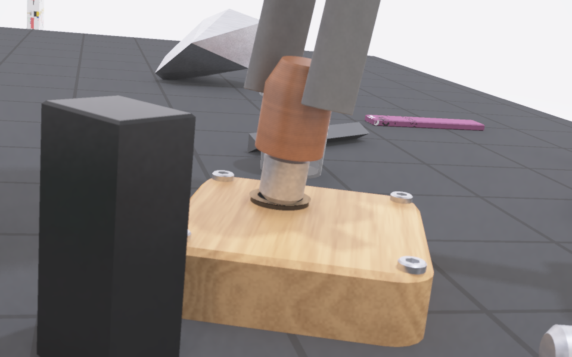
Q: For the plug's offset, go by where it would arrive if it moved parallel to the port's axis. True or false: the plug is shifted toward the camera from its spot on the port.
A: True
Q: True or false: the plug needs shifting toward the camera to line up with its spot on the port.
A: False
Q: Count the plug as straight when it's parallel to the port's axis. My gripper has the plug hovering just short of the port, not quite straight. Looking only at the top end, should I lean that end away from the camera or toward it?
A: Away from the camera.
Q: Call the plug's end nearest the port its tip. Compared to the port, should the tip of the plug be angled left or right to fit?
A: Right.
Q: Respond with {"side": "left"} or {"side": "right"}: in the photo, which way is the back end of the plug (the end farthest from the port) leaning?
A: {"side": "right"}
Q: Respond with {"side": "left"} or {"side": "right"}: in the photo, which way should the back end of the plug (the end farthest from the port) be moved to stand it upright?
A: {"side": "left"}
